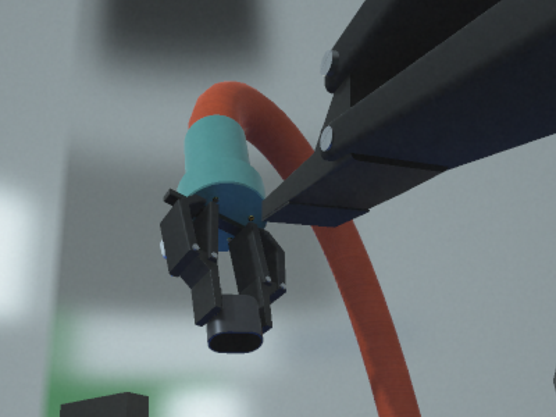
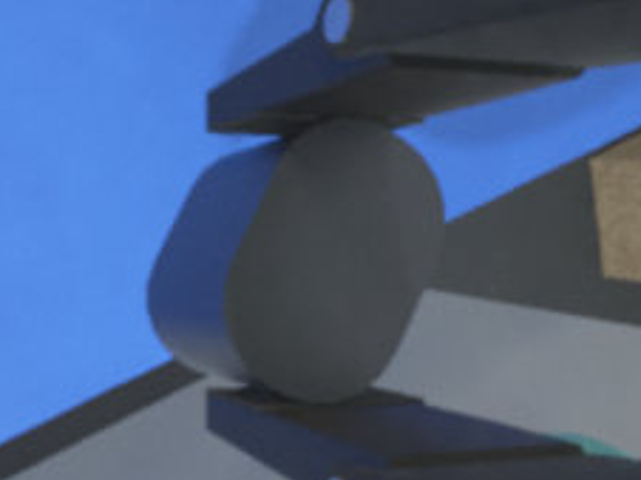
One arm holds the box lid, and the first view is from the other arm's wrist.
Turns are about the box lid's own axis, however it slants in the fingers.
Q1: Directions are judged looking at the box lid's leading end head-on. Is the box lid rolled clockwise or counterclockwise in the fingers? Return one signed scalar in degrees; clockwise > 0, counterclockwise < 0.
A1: -27.9

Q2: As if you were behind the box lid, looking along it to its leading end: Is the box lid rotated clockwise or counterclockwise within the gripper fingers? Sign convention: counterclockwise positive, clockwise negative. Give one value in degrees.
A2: -27.9

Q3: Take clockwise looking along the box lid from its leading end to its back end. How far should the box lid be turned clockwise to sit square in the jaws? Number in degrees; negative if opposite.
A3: 27.9
